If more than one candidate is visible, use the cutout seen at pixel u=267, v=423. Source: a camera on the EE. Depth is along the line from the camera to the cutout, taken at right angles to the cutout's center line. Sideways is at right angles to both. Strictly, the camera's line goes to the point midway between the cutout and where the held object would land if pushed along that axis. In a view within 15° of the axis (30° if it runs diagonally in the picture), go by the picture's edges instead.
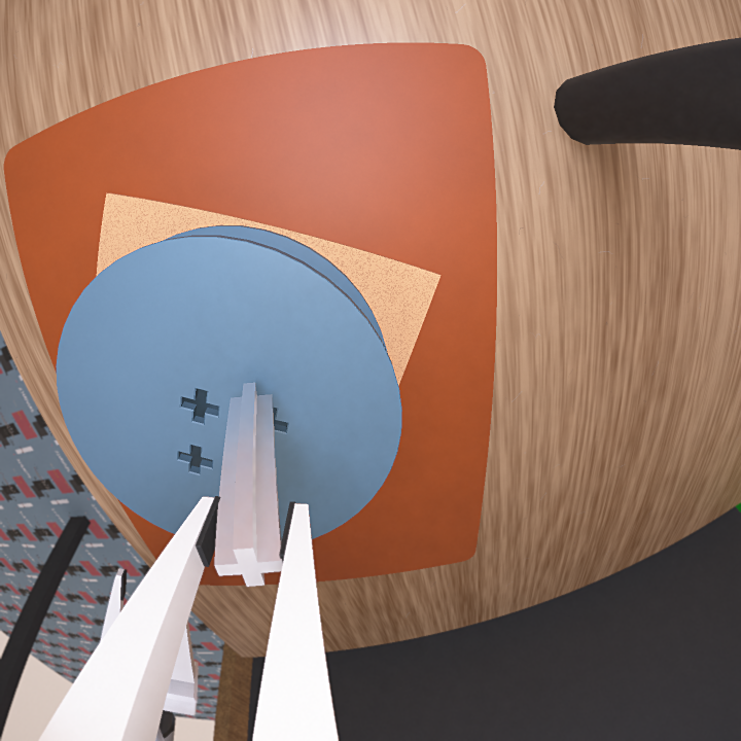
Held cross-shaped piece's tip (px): (251, 401)
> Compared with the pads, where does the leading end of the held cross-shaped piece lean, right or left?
Left
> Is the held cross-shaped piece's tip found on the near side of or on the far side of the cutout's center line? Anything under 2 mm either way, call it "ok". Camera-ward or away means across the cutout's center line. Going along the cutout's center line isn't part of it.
Near side
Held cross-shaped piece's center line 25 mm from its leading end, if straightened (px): (243, 427)
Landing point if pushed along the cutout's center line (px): (254, 393)
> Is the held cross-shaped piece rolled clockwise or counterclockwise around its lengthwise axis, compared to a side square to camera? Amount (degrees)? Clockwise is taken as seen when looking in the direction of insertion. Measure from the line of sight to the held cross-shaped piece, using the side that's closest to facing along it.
10° counterclockwise
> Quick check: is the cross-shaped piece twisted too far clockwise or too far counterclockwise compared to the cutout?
counterclockwise
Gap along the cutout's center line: 8.8 mm
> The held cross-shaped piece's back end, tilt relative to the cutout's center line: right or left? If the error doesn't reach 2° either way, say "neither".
Right
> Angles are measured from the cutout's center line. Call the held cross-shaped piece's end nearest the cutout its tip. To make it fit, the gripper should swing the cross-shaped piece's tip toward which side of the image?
Right
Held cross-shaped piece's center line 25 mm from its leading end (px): (250, 428)
